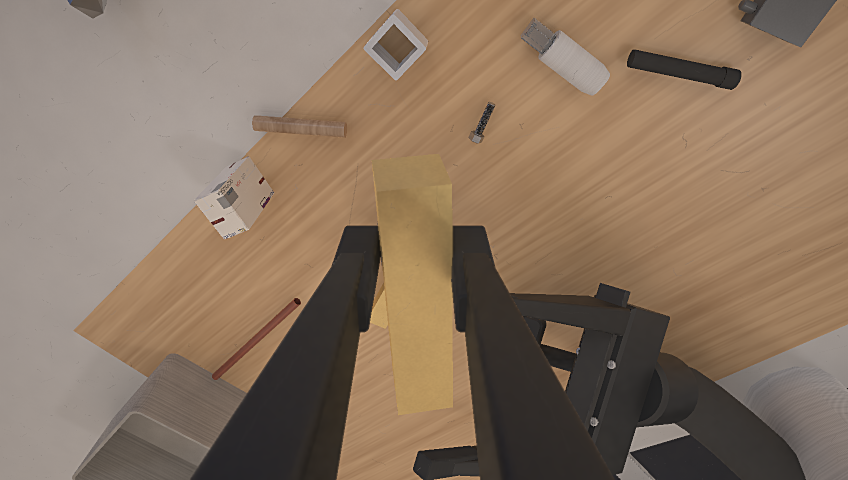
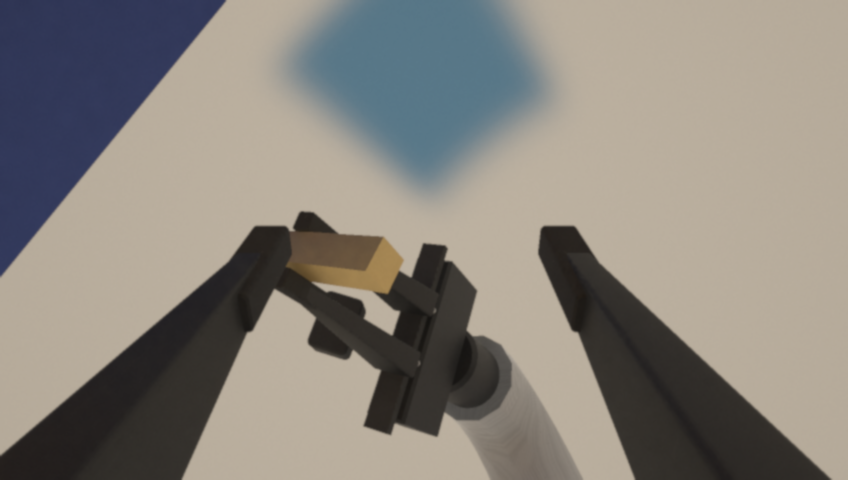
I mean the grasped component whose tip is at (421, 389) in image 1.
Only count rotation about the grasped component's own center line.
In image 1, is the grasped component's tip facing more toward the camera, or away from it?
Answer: Away

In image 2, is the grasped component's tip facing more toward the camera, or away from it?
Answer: Toward

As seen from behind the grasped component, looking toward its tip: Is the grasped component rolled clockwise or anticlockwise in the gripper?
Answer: Anticlockwise
